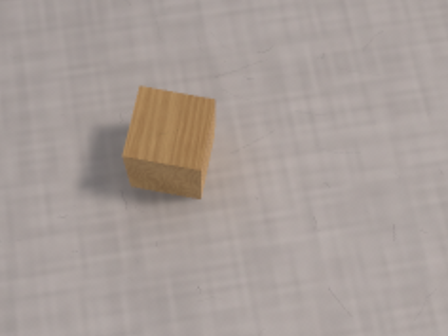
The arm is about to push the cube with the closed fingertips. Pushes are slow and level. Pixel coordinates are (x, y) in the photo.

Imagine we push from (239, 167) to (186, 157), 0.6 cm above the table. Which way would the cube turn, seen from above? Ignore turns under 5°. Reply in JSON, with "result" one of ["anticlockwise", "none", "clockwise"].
{"result": "none"}

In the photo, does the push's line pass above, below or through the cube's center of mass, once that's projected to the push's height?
Through it

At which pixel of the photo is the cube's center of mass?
(171, 144)
